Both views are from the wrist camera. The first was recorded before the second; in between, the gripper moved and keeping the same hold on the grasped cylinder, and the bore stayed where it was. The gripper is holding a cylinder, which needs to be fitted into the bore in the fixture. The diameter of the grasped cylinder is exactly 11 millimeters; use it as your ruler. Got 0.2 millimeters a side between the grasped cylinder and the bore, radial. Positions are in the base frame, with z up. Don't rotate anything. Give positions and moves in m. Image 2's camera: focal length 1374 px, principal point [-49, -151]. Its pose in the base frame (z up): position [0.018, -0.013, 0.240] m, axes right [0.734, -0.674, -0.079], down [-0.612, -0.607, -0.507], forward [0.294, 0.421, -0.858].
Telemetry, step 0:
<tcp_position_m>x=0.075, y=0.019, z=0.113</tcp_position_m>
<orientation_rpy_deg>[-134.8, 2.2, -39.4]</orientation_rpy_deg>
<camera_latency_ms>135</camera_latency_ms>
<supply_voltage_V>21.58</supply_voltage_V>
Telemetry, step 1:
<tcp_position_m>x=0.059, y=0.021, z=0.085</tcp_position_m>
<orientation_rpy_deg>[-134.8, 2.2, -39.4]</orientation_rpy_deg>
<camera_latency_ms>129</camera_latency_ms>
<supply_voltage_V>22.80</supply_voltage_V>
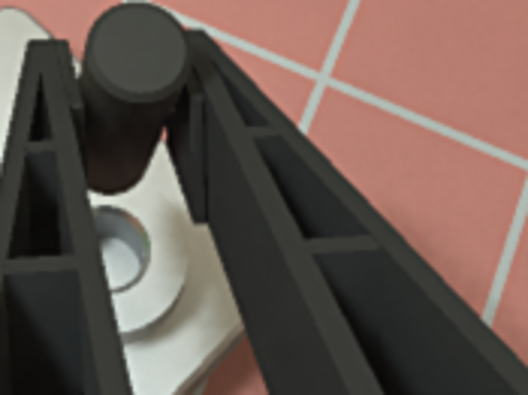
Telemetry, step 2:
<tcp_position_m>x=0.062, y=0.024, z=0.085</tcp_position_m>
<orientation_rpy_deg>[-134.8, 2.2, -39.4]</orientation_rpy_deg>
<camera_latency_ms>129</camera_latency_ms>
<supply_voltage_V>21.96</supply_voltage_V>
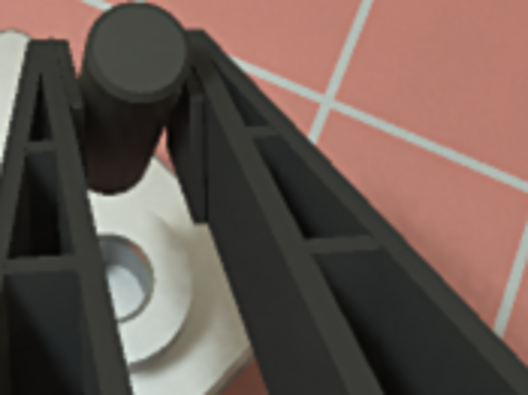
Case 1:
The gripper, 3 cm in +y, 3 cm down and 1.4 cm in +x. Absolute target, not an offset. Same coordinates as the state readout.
x=0.076, y=0.054, z=0.055

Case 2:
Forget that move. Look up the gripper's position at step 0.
x=0.075, y=0.019, z=0.113

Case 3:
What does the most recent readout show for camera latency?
129 ms
